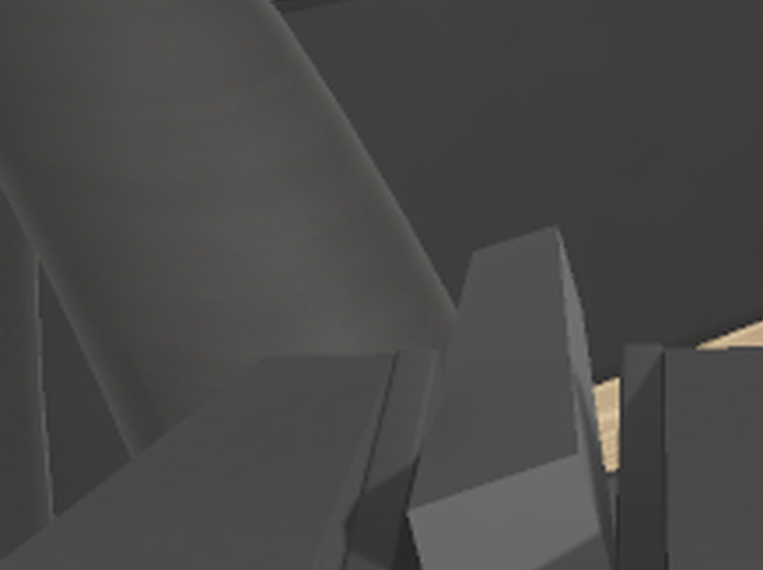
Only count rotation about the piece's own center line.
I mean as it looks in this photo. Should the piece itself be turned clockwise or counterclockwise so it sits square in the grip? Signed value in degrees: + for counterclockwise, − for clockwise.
-15.7
